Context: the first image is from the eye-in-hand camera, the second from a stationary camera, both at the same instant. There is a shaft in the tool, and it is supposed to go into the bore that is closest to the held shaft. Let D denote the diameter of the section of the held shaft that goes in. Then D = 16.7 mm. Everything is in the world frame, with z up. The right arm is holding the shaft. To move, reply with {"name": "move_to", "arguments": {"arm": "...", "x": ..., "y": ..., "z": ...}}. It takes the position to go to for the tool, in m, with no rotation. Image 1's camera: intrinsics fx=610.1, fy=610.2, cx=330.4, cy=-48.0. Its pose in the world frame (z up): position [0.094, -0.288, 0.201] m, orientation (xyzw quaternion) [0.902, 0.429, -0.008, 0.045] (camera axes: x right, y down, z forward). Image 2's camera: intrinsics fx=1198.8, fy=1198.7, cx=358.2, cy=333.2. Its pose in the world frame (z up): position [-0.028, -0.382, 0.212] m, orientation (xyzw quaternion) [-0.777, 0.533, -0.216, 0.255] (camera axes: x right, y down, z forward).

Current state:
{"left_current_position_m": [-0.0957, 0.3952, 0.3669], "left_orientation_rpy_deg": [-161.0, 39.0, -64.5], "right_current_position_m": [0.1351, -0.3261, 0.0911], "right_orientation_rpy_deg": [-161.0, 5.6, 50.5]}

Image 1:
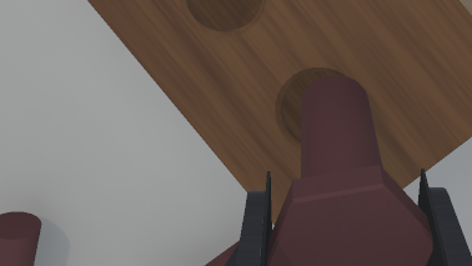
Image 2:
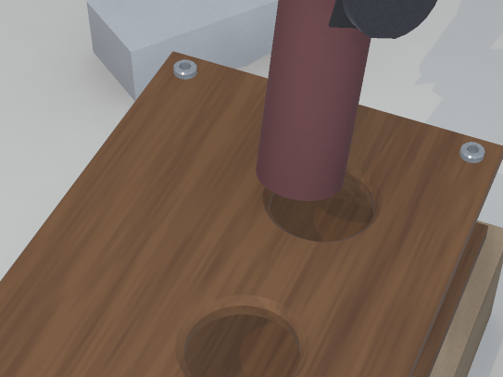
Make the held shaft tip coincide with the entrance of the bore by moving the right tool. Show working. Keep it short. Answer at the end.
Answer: Now at [0.1351, -0.3261, 0.0911]
Move by [-0.0005, -0.0049, -0.0038]
x: 0.1351 - 0.0005 = 0.1346
y: -0.3261 - 0.0049 = -0.3310
z: 0.0911 - 0.0038 = 0.0873
=> {"name": "move_to", "arguments": {"arm": "right", "x": 0.1346, "y": -0.3310, "z": 0.0873}}
